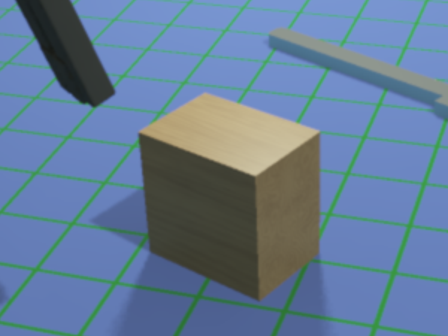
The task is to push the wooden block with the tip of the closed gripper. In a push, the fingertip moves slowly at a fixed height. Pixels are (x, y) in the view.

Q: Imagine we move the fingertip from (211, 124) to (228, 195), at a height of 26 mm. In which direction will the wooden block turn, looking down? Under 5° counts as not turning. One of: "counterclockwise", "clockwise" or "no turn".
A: counterclockwise
